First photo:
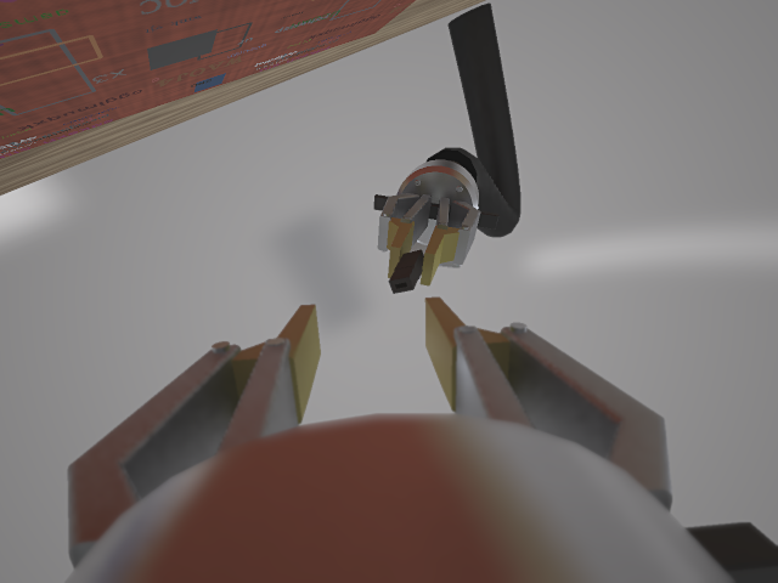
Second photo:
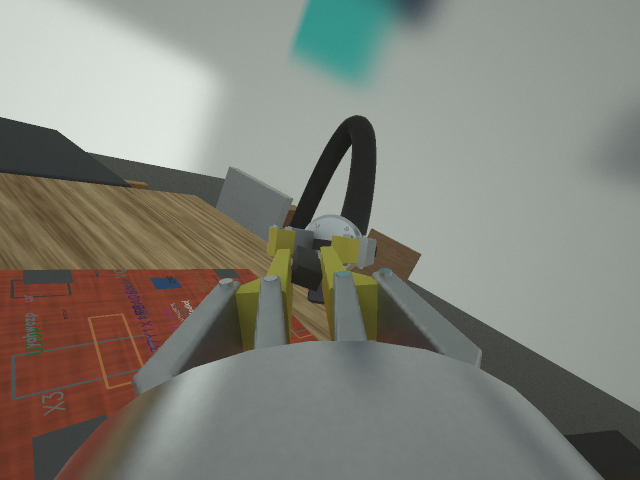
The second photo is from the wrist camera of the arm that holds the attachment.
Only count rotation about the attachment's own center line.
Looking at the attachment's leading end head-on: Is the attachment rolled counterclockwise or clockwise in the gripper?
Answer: counterclockwise
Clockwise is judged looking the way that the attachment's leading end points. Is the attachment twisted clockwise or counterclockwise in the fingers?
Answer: clockwise
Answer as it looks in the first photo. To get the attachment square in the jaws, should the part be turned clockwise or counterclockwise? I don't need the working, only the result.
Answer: clockwise
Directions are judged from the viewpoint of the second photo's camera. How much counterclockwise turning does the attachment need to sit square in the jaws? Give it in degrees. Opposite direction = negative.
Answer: 25
